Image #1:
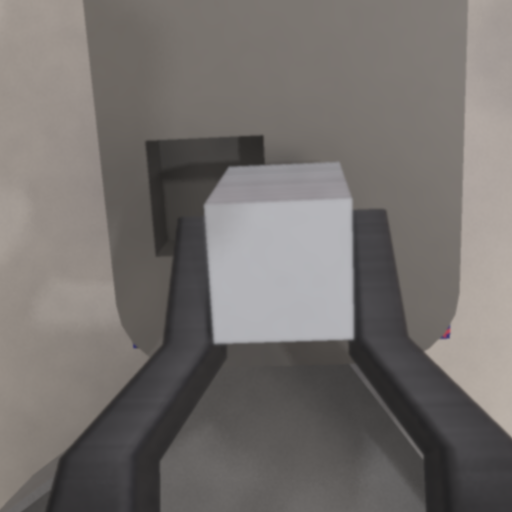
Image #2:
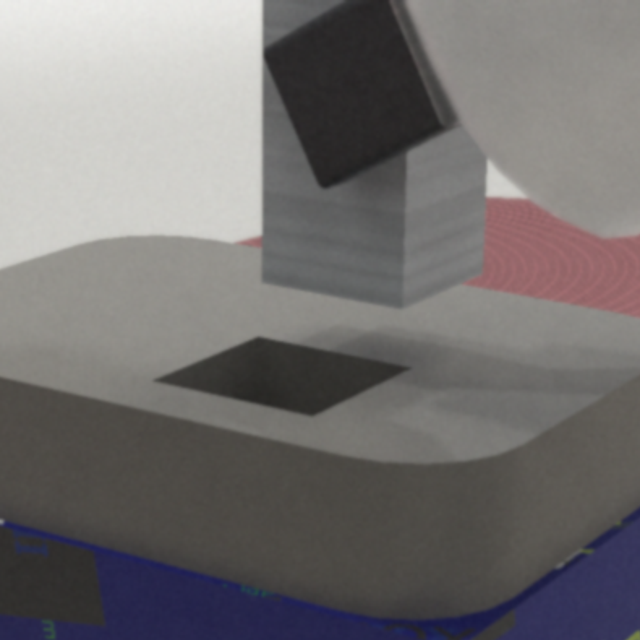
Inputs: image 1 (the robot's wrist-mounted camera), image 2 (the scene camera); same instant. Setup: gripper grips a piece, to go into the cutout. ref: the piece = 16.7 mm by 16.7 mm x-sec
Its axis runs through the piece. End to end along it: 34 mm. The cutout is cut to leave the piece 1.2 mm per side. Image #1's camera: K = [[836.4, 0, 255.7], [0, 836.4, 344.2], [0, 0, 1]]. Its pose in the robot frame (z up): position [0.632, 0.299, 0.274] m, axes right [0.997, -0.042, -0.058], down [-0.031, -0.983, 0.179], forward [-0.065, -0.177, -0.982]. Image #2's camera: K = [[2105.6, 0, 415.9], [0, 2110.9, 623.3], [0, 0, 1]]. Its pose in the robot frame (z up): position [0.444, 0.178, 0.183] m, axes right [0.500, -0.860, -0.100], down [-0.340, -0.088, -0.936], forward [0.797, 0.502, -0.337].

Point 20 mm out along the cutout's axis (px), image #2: (285, 176)
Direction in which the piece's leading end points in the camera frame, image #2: [-0.03, 0.91, 0.41]
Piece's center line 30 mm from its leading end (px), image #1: (281, 265)
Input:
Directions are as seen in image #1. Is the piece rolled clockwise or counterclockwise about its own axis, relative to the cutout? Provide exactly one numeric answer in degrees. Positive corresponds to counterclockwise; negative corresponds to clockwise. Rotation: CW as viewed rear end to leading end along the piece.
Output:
0
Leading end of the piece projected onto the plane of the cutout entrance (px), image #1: (286, 210)
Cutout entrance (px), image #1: (208, 197)
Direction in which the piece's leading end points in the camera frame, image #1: [0.05, -0.33, 0.94]
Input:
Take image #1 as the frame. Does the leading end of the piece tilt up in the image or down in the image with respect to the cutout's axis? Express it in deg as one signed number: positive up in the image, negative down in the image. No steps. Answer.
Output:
0
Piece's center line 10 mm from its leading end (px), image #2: (375, 182)
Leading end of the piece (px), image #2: (373, 278)
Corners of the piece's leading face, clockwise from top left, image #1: (229, 167), (339, 162), (341, 269), (235, 273)
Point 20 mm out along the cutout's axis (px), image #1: (193, 220)
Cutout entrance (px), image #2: (284, 374)
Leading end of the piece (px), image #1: (286, 219)
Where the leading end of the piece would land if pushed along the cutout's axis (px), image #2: (372, 348)
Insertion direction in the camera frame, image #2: [-0.03, 0.91, 0.41]
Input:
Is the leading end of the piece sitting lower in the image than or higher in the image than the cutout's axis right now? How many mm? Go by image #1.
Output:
Lower, 2 mm
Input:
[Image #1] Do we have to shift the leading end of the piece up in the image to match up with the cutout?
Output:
Yes
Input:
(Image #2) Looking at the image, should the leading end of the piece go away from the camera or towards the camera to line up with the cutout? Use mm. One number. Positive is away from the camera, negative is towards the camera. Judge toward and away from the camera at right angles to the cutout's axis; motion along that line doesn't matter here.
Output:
-9
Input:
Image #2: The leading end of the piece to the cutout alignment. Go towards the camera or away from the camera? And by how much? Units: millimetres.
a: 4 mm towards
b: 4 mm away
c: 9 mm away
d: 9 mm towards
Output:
d
